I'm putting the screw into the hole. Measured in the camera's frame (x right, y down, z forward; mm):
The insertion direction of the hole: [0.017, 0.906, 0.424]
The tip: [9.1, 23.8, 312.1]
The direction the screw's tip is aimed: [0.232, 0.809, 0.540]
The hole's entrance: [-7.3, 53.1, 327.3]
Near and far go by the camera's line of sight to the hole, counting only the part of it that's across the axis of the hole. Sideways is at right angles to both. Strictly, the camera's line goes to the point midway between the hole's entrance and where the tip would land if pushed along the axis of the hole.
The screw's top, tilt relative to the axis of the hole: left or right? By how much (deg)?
left, 12 deg
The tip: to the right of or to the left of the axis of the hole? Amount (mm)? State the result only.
right, 17 mm
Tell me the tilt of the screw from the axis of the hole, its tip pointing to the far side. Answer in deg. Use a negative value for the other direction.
9
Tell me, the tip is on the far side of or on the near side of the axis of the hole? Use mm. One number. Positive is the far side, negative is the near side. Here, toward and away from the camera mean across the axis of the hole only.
-1
